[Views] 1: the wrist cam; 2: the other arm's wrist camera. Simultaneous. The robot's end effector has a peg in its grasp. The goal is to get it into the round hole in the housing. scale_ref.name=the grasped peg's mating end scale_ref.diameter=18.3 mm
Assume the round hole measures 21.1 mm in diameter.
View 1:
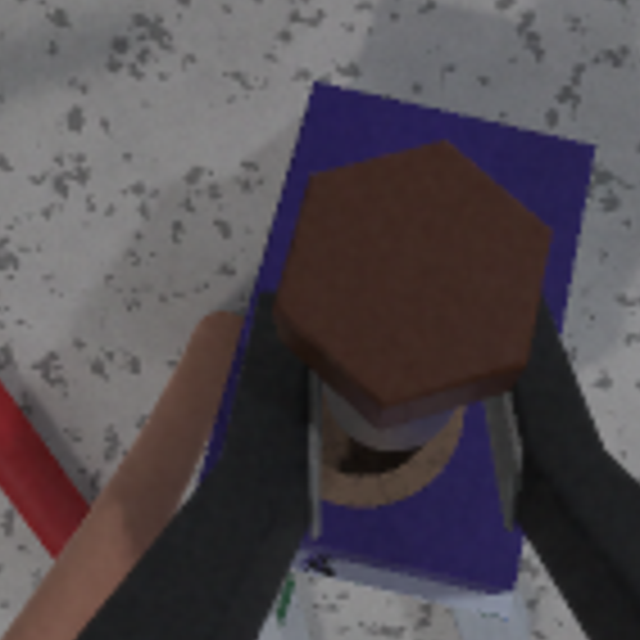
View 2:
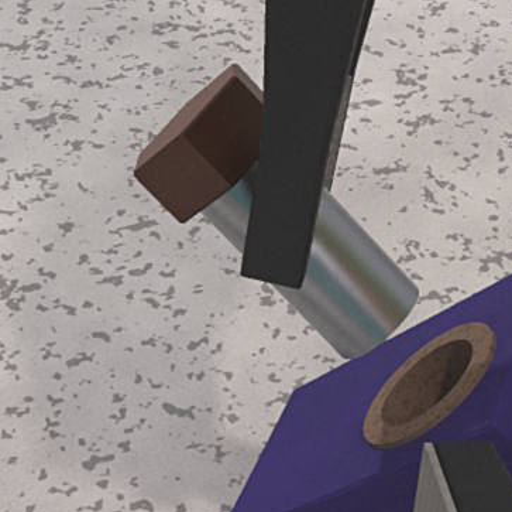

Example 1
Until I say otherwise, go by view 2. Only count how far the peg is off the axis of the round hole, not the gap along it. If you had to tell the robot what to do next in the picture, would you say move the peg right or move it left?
I'd say move it left.

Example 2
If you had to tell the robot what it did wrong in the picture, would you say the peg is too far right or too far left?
I'd say it's too far right.

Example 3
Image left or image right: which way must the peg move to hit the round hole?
Image left

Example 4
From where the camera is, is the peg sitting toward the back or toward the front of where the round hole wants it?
back

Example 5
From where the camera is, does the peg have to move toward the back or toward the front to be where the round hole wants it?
front
